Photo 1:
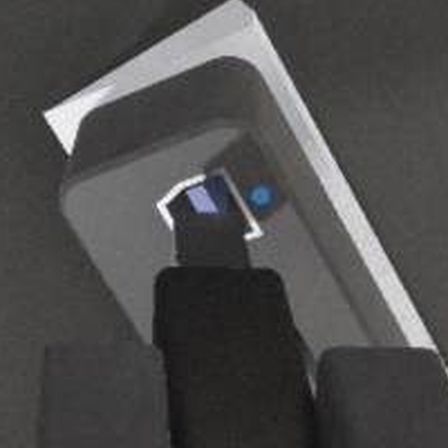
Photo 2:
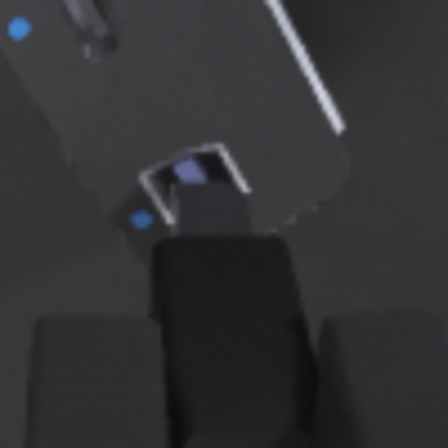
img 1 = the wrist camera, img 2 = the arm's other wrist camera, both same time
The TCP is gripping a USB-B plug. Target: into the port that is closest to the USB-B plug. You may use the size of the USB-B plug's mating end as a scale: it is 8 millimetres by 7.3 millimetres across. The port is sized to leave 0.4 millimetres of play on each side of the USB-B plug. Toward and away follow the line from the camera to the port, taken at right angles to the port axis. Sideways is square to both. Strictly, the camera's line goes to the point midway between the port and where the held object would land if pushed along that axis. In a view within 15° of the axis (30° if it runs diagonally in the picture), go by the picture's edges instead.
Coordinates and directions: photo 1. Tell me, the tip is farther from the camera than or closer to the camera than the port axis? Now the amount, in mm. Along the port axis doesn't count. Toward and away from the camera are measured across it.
0.0 mm

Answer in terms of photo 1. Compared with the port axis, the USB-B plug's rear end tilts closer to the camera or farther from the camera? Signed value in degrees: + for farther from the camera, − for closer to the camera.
-3.7

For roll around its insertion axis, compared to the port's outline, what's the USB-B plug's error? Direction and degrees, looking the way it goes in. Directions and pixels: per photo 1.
Clockwise 29.4°

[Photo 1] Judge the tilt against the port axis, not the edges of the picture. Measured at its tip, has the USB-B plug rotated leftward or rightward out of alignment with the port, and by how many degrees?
Leftward, 7.1°

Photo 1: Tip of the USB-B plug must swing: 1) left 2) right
2
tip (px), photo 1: [204, 241]
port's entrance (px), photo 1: [206, 214]
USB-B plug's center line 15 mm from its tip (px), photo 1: [219, 334]
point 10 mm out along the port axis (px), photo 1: [203, 272]
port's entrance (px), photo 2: [197, 188]
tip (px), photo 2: [207, 211]
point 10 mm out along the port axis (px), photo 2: [217, 236]
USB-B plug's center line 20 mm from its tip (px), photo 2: [225, 336]
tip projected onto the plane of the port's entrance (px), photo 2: [197, 188]
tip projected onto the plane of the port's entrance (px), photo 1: [206, 213]

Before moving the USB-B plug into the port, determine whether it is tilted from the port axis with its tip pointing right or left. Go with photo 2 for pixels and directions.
right

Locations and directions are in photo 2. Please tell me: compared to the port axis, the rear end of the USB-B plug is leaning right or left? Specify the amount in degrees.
7.9° left
